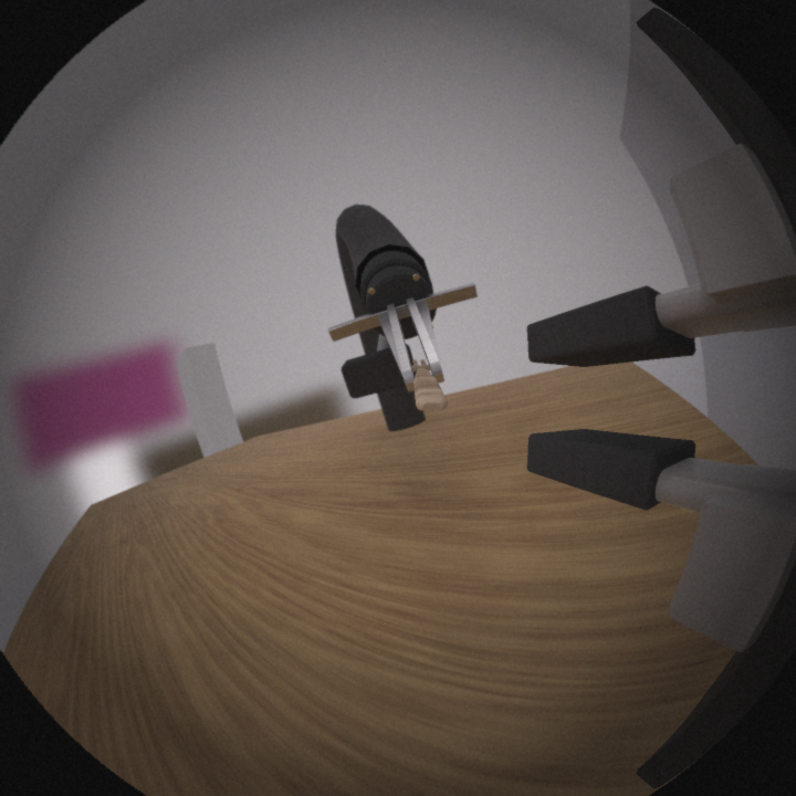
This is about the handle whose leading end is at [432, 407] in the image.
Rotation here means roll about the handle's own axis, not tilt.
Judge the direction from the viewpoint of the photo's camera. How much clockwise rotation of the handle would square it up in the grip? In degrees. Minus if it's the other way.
-15
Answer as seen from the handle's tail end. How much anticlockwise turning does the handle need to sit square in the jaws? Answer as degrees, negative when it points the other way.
-15
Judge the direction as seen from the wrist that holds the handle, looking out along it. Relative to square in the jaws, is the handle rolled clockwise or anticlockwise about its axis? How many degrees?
anticlockwise, 15 degrees
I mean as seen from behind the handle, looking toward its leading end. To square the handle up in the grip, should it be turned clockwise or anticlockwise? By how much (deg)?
clockwise, 15 degrees
